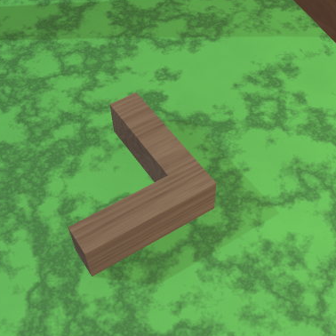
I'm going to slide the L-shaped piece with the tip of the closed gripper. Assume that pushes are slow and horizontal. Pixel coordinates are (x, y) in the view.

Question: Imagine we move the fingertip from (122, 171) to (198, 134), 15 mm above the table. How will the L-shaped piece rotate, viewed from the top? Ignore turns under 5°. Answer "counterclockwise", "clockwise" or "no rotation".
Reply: clockwise
